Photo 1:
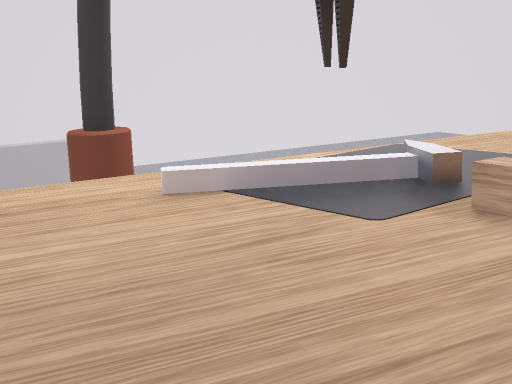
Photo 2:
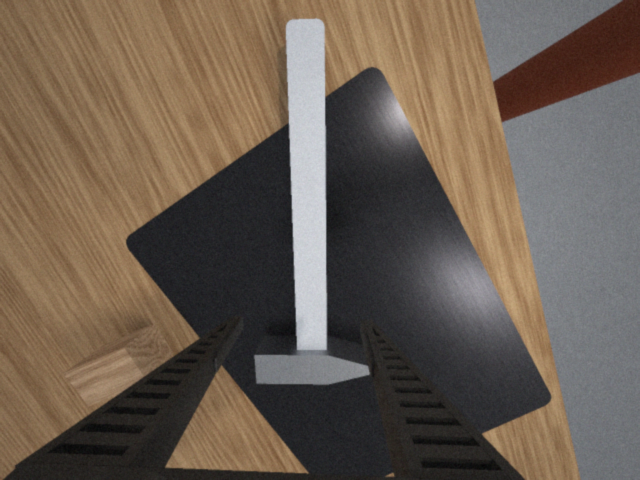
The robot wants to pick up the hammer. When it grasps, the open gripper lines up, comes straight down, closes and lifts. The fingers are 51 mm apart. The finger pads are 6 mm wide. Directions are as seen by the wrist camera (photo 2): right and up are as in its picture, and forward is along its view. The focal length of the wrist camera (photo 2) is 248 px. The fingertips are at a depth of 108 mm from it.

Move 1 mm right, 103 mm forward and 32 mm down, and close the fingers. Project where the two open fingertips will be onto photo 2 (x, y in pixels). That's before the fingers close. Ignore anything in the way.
(281, 319) and (341, 321)

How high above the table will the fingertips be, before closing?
9 mm

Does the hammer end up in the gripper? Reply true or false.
true
